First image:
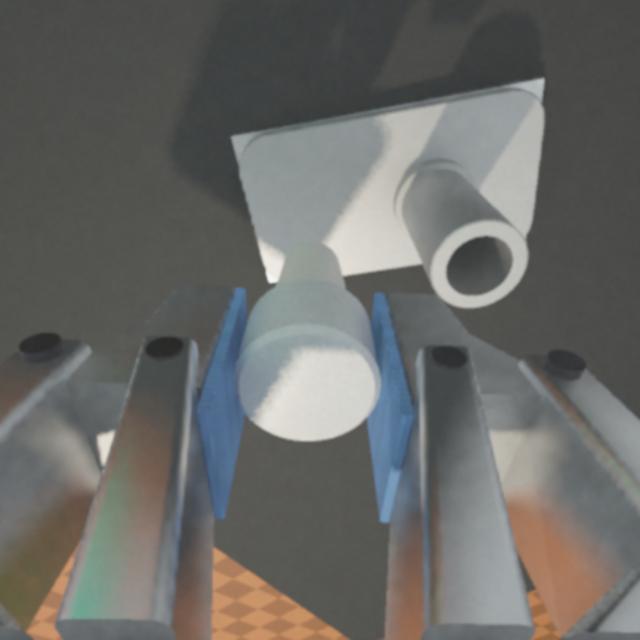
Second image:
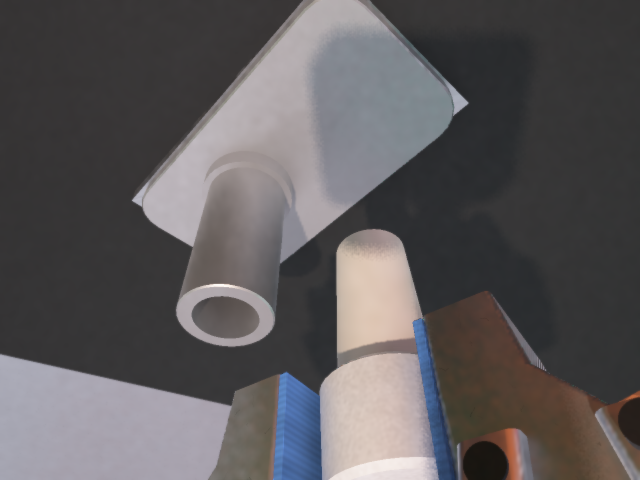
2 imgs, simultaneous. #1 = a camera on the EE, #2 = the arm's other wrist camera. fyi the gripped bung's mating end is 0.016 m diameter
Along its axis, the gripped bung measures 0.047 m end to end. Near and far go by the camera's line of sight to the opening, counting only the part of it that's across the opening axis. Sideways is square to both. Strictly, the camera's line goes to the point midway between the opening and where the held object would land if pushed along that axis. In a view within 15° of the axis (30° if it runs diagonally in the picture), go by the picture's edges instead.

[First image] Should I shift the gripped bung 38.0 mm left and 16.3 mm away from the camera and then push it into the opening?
No. That move goes the wrong way. Swing the gripped bung's tail end 3 degrees away from the camera, pivoting on its tip. Move the gripped bung 38.0 mm right and 16.3 mm away from the camera. Then push it straight in.
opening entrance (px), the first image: [479, 267]
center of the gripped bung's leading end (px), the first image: [311, 269]
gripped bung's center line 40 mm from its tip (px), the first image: [307, 366]
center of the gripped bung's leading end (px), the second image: [370, 253]
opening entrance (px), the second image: [225, 318]
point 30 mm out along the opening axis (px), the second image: [204, 438]
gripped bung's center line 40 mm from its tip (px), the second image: [396, 449]
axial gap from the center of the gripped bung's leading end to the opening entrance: 2.6 mm
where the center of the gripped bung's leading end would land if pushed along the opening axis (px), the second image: [369, 244]
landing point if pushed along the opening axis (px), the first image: [311, 264]
